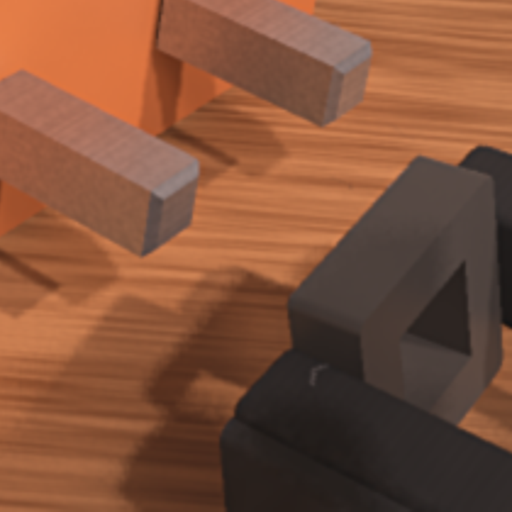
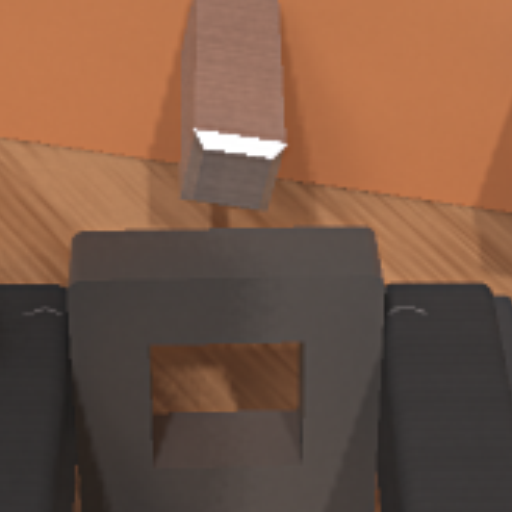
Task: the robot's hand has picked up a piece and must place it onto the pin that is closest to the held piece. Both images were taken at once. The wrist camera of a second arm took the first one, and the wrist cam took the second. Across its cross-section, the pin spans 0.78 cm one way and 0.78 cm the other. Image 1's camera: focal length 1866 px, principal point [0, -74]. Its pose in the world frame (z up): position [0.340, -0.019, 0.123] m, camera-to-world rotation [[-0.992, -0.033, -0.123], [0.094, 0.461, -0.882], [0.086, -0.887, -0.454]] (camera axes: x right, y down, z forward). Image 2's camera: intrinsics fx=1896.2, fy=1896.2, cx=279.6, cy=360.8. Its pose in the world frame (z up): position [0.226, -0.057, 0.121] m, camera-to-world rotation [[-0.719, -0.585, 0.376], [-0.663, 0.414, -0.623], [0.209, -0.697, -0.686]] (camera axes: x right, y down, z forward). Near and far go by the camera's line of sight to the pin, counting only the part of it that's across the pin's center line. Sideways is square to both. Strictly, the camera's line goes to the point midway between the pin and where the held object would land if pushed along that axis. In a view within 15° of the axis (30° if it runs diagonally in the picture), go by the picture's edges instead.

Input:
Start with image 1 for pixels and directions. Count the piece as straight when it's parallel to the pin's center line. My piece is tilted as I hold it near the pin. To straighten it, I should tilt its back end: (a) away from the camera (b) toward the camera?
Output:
a
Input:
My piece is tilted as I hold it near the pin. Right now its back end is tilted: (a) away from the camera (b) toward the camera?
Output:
b
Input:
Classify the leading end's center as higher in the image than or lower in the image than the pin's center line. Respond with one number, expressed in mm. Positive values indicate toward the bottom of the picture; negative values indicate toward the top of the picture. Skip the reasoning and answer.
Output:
1
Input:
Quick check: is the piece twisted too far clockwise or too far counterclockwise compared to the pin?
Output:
counterclockwise
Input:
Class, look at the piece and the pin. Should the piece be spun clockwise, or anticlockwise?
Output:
clockwise
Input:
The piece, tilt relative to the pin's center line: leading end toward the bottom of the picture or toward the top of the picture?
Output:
down
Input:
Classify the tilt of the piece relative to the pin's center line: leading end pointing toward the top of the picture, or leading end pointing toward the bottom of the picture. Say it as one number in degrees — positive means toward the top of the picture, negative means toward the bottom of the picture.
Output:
-7
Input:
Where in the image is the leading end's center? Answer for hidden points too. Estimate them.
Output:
[364, 320]
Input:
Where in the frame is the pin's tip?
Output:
[177, 212]
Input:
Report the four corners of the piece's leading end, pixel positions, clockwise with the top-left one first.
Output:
[419, 149], [434, 339], [309, 495], [283, 298]
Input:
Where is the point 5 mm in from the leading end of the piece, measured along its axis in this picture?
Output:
[414, 339]
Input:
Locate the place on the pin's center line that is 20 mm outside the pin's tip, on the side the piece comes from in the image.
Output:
[357, 309]
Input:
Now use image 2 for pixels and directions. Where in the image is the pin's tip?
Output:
[232, 179]
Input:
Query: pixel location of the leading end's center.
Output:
[225, 352]
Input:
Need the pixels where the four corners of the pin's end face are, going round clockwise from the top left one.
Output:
[204, 147], [272, 157], [258, 209], [192, 200]
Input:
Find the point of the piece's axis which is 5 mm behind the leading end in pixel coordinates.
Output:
[226, 389]
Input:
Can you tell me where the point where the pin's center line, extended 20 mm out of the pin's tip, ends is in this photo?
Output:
[235, 341]
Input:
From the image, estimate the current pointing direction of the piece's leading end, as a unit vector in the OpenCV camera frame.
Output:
[-0.05, -0.57, 0.82]
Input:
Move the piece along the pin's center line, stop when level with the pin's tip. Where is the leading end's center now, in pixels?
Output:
[222, 179]
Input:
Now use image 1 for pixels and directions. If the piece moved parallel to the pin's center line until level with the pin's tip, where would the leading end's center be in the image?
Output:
[172, 217]
